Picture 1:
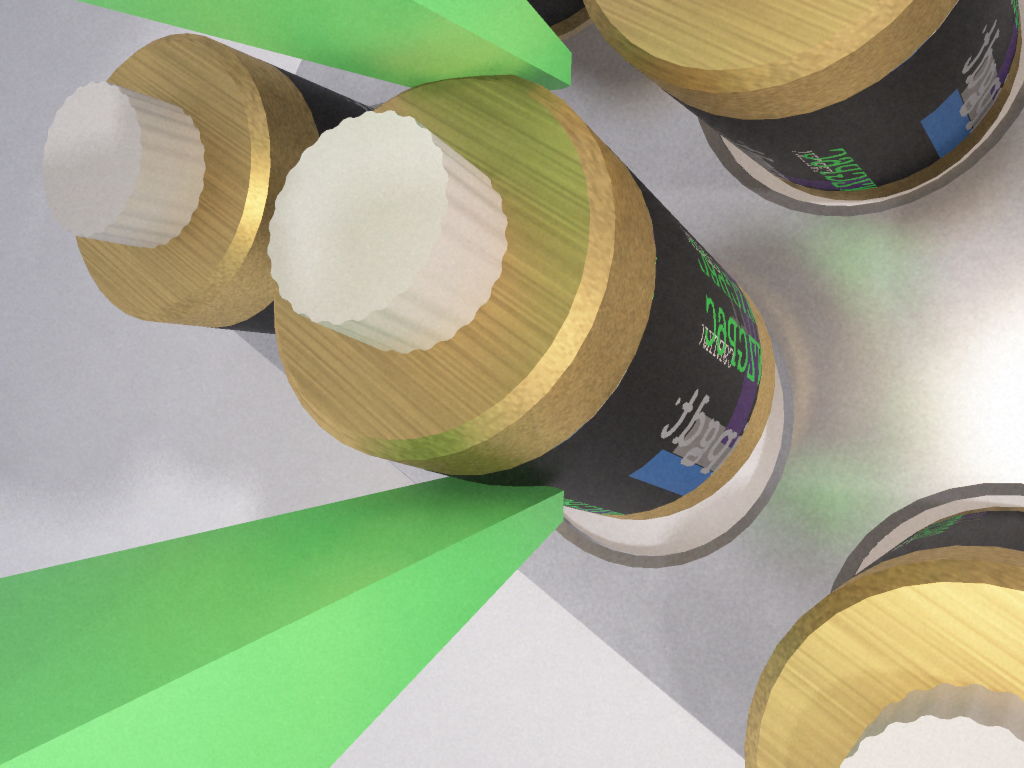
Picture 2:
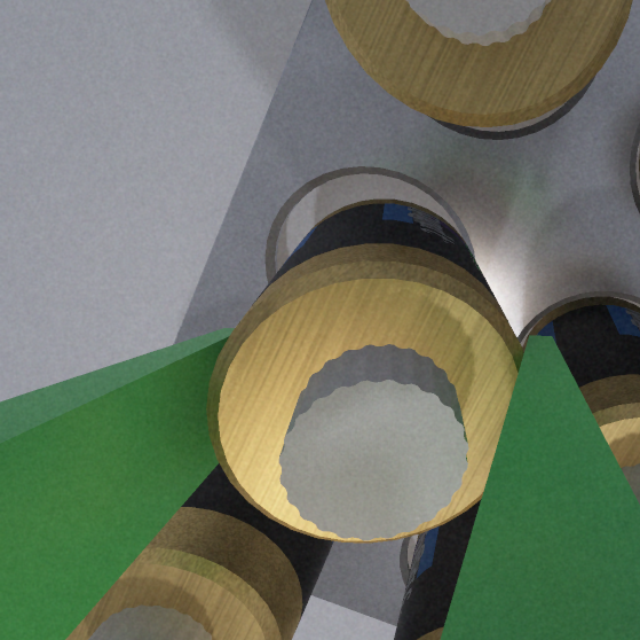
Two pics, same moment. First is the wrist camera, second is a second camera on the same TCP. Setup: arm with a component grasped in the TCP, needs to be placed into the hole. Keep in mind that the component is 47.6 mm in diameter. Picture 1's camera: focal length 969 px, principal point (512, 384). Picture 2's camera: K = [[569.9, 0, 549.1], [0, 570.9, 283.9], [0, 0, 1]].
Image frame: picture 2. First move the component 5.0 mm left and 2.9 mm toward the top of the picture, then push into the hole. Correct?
No. Tilt the component's tail end 11.2 deg left, pivoting on its leading end. Then make that move, and guide it straight in.
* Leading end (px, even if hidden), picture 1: (642, 385)
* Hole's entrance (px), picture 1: (638, 412)
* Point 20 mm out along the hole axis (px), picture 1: (590, 412)
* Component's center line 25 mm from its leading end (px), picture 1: (582, 349)
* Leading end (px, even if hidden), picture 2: (387, 288)
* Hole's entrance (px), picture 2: (372, 272)
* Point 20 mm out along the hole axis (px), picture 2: (352, 294)
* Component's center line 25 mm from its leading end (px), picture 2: (385, 319)
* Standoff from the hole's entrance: 5.6 mm
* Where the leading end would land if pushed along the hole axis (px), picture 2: (392, 282)
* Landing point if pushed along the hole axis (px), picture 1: (654, 386)
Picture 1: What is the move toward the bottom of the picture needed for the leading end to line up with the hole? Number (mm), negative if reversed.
4.9
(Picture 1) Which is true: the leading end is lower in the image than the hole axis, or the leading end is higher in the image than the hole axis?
Higher
